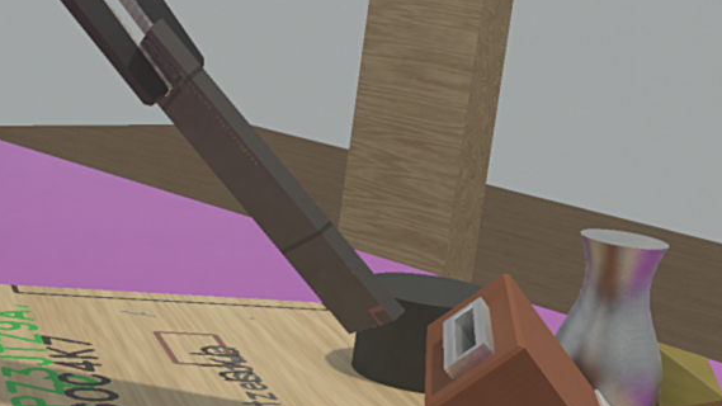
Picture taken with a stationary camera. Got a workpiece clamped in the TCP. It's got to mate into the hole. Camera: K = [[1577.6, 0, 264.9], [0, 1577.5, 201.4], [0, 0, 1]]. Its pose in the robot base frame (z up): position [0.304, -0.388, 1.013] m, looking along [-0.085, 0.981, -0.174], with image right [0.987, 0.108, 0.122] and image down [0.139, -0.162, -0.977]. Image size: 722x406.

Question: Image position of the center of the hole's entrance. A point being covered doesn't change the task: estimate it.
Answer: [463, 331]
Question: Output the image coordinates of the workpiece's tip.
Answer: [376, 323]
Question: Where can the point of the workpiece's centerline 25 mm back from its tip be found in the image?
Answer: [318, 253]
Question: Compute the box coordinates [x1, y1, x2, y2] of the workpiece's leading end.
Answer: [349, 311, 405, 334]
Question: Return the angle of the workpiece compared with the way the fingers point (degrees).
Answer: 5
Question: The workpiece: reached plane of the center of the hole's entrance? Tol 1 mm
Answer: No
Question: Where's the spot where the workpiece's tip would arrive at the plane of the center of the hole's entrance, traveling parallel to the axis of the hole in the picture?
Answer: [393, 347]
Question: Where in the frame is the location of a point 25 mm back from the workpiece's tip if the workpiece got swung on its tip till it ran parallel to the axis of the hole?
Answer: [322, 250]
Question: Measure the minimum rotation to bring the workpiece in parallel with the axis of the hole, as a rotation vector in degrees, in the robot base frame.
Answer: [1, 4, 1]
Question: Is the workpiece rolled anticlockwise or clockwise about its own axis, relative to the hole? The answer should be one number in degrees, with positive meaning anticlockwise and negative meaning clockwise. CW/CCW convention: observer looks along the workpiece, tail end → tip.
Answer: +28
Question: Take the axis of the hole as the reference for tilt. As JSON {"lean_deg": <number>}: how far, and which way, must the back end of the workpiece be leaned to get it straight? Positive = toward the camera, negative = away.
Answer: {"lean_deg": 2}
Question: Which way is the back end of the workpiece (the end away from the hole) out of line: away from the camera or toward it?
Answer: Away from the camera
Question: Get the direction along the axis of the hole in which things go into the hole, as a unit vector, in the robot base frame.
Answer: [0.69, 0.00, -0.72]
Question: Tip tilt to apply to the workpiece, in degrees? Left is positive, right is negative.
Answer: +3°
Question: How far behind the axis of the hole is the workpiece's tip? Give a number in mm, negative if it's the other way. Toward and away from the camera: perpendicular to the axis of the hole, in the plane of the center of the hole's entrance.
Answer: +37.2
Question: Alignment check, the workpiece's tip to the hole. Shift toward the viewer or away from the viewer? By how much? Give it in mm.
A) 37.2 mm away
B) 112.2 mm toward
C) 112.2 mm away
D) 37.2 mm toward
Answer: D
